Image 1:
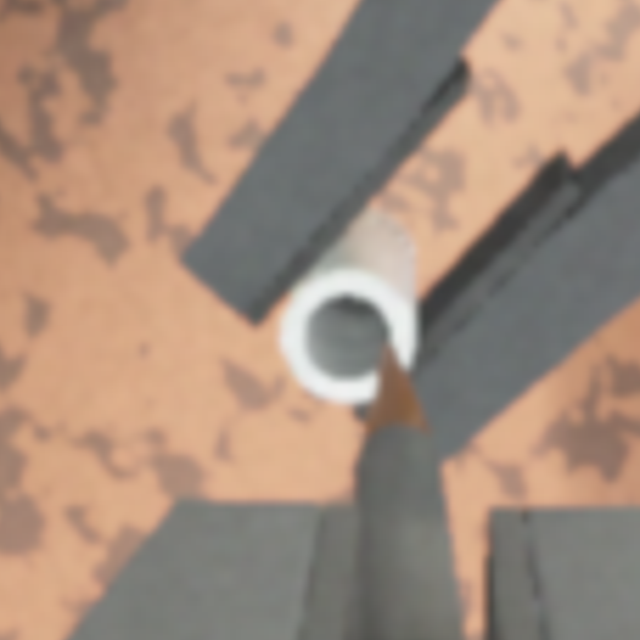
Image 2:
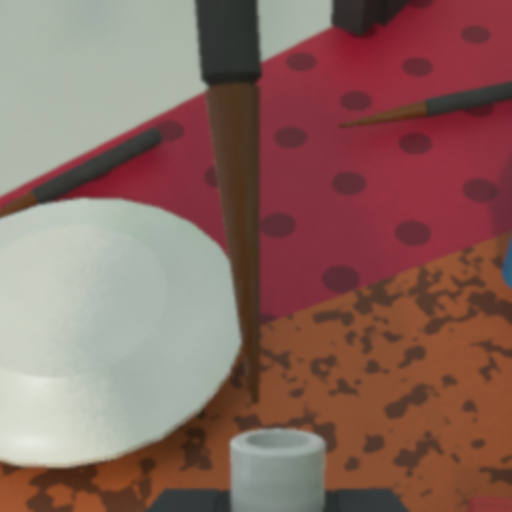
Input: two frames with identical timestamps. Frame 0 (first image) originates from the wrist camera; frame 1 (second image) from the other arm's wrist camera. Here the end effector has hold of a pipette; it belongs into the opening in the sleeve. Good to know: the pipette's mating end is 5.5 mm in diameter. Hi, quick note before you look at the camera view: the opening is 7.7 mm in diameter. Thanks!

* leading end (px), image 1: (389, 347)
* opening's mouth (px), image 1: (347, 338)
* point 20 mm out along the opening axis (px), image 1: (336, 388)
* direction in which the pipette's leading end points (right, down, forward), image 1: [0.01, -0.35, 0.93]
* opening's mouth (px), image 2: (278, 439)
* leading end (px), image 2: (254, 403)
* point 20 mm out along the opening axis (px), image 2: (278, 260)
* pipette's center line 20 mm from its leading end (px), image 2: (241, 212)
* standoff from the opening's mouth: 4.9 mm
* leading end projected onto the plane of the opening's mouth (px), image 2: (254, 445)
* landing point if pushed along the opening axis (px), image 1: (391, 336)
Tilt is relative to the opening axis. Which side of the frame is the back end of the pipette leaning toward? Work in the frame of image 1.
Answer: Right
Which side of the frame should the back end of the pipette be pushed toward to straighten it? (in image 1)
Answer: Left
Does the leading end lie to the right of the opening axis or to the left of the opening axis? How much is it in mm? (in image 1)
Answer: 3.7 mm right
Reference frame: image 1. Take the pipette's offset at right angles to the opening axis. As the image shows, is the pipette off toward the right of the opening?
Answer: Yes
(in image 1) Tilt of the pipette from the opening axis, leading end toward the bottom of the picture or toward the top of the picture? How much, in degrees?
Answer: 3 degrees up
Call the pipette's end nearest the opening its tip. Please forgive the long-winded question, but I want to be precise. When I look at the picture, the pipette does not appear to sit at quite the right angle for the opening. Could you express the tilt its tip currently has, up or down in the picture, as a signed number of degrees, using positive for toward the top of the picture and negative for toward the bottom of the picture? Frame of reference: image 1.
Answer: +3°
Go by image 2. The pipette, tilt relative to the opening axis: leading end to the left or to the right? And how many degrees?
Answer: 4 degrees right
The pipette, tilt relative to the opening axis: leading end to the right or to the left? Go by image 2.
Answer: right
